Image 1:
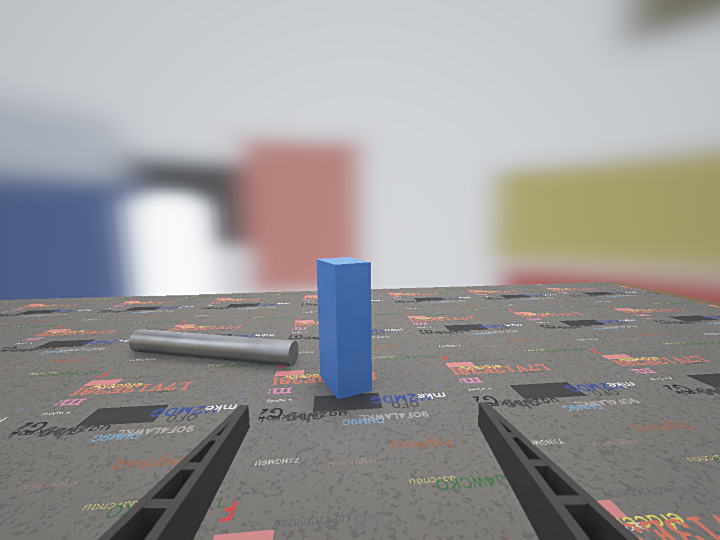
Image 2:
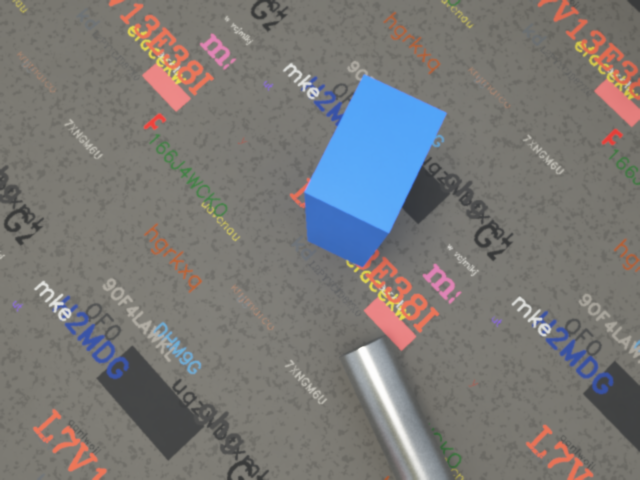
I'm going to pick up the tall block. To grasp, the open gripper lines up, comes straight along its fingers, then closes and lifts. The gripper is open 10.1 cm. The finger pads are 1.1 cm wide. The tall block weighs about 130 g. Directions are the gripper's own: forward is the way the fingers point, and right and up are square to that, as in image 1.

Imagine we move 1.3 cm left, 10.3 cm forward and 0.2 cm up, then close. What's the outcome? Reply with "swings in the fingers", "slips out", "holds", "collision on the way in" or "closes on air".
closes on air
